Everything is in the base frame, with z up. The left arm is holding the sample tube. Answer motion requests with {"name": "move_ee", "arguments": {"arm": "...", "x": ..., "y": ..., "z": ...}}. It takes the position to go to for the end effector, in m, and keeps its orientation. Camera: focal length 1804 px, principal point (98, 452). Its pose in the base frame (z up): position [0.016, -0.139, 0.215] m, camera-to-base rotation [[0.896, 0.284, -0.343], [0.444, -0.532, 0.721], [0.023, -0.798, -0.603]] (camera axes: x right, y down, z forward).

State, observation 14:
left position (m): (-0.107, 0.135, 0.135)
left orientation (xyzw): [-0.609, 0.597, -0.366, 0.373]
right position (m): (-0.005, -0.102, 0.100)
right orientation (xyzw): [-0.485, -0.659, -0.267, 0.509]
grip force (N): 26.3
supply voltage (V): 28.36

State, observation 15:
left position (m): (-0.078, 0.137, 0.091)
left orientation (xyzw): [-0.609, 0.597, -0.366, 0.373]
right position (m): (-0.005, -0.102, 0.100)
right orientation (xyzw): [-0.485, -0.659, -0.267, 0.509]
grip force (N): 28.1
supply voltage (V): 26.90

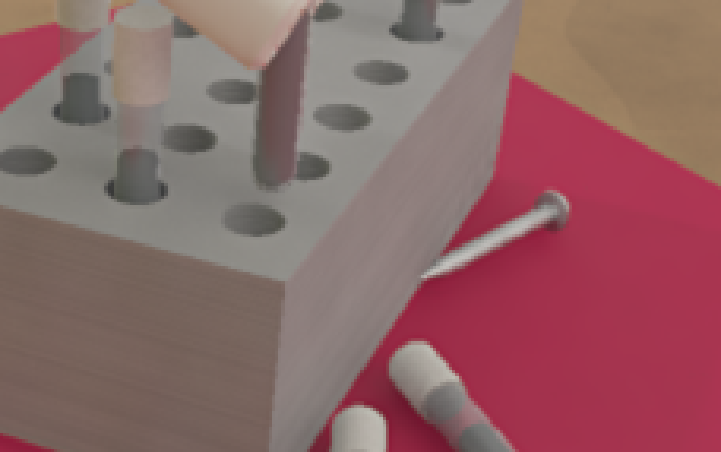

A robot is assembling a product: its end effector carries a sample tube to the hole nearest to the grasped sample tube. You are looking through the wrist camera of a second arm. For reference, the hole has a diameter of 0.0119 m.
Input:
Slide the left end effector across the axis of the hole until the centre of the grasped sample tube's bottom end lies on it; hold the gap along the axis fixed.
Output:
{"name": "move_ee", "arguments": {"arm": "left", "x": -0.079, "y": 0.132, "z": 0.091}}
